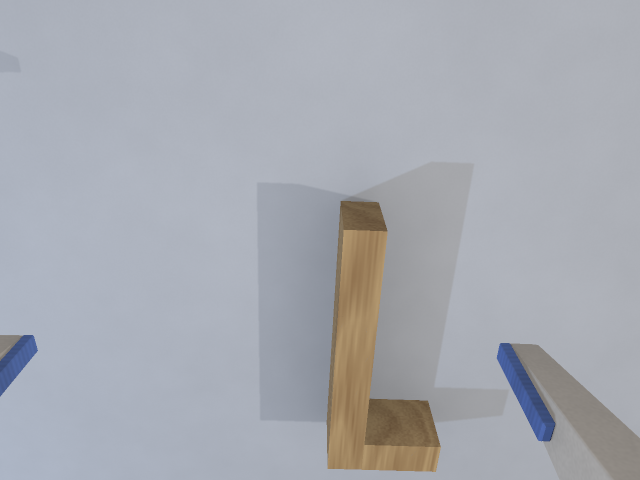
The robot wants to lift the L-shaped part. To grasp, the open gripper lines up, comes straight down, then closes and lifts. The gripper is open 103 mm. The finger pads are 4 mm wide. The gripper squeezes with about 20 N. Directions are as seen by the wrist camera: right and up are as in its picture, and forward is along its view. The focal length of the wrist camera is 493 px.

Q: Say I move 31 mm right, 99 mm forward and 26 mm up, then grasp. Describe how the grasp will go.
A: It's held firmly, and lifts cleanly.

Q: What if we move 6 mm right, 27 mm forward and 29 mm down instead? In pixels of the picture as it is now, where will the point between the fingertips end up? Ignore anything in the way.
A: [300, 428]

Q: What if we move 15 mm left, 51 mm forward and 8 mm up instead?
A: [239, 289]

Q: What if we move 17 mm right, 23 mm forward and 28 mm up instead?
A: [339, 224]

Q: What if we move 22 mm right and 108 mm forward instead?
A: [342, 293]

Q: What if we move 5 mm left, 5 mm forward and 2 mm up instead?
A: [248, 330]
